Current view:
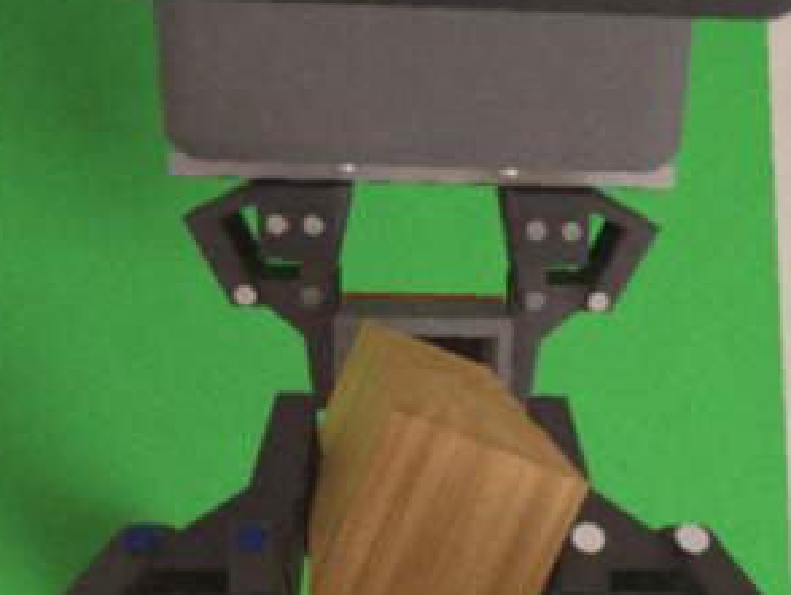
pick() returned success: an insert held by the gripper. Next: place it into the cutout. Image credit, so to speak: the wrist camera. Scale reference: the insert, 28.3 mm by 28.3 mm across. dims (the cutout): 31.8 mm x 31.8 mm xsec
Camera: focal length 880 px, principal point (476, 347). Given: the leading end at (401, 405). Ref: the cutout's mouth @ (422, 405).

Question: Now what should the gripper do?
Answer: Tilt the insert's back end 7 degrees left, pivoting on its leading end. Roll it 22 degrees counterclockwise, as seen from its back end. Move the insert 4.4 mm right and 3.5 mm down in the image. Then slide it straight in.
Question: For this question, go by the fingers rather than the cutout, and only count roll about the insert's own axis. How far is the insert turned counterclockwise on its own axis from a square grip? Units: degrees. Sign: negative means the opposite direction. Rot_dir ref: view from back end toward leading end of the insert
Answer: -22
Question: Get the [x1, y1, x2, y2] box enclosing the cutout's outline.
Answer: [352, 334, 494, 472]
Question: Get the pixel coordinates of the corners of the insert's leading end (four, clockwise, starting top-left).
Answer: (364, 318), (488, 368), (436, 487), (312, 442)
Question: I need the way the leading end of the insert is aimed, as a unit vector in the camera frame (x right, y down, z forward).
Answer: [-0.17, -0.19, 0.97]
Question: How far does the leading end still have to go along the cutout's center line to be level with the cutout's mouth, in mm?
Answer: Can't tell exactly from nearly end-on: about 10 to 31 mm. A side view would help.
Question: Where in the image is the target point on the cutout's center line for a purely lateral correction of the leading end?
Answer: (422, 421)
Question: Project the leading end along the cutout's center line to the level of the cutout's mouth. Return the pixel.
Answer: (402, 390)
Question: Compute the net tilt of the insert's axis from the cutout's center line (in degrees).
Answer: 7 degrees
